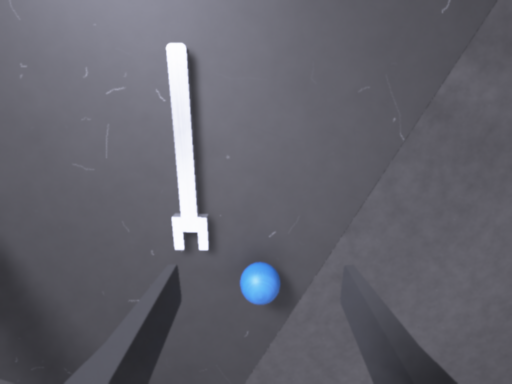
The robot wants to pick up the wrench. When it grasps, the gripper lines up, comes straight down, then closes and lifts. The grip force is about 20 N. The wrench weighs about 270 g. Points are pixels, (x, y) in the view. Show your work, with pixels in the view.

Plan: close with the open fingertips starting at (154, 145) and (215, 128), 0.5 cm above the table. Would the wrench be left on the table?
Way in: clear.
The fingers overlap it by 0.4 cm from their tips.
Width at the pads: 2.1 cm
Once gripped, the pads press on it head-on.
Weight: about 270 g
Center of mass: (186, 167), 2.9 cm horizontally from the middle of where it's gripped
The pads can hold that.
Answer: No
